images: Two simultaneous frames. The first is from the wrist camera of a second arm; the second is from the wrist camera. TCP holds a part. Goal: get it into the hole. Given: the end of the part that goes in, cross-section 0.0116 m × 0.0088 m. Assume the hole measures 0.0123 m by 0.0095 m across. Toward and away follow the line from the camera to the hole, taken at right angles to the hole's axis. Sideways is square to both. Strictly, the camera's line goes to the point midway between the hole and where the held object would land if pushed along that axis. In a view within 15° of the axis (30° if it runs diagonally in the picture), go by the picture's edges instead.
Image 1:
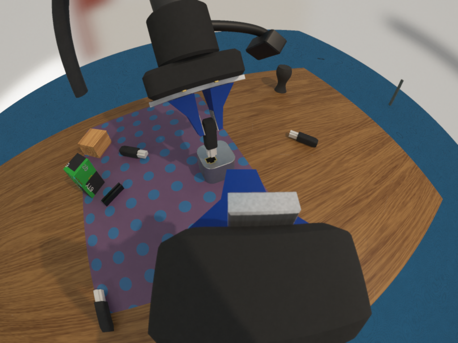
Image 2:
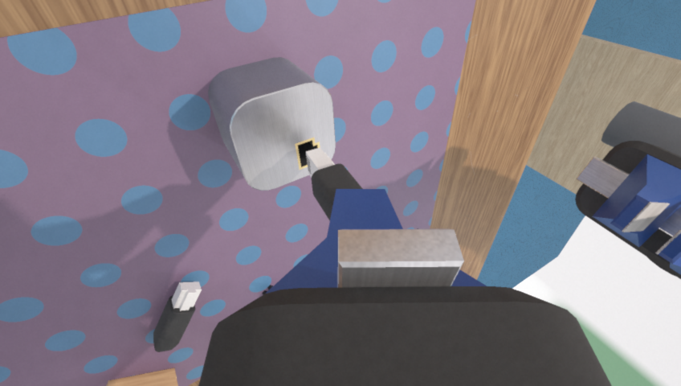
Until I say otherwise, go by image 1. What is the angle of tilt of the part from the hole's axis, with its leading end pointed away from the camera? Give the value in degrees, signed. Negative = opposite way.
-4
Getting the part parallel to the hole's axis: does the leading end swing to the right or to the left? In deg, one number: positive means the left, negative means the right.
2
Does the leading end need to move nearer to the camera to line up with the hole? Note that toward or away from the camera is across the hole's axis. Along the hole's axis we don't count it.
Yes
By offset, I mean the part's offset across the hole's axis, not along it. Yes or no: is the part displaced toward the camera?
No
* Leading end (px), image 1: (211, 154)
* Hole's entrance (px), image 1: (210, 159)
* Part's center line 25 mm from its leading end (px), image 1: (210, 139)
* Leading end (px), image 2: (313, 160)
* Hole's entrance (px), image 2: (306, 153)
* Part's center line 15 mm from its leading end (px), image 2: (328, 180)
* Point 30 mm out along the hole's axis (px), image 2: (339, 191)
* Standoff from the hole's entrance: 8.6 mm
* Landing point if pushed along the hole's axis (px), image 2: (305, 150)
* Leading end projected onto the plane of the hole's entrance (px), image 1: (212, 158)
